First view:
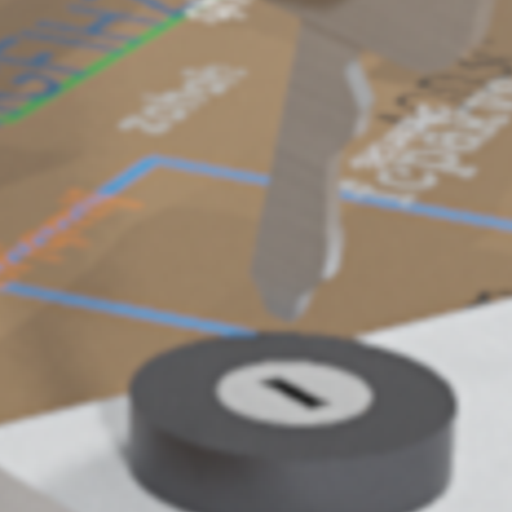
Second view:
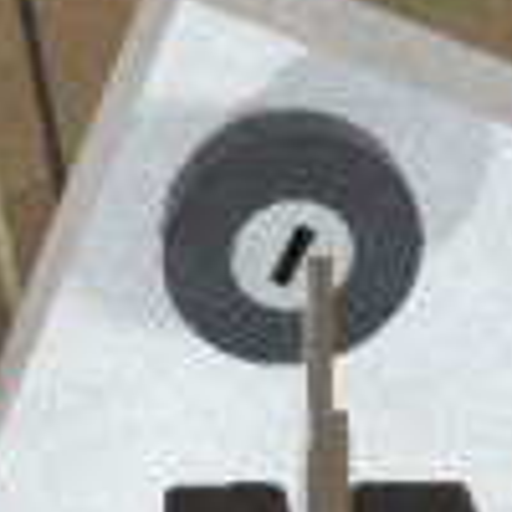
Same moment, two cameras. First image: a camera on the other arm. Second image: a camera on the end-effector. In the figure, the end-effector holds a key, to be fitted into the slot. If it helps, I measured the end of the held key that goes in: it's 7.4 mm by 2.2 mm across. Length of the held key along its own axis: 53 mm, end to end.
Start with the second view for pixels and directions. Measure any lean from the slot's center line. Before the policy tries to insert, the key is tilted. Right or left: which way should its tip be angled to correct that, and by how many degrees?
Left, 10 degrees

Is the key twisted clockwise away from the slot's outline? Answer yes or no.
No

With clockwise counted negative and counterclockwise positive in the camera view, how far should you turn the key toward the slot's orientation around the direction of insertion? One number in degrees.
-22°

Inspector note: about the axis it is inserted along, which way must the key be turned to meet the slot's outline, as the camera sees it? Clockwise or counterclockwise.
clockwise

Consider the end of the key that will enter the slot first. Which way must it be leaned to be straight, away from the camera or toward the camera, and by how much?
Away from the camera, 10°

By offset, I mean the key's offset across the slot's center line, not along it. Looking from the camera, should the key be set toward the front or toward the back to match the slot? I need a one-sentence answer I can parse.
It should be set toward the back.

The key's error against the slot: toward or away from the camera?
Toward

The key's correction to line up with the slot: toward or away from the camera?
Away

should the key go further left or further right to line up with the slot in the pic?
further left
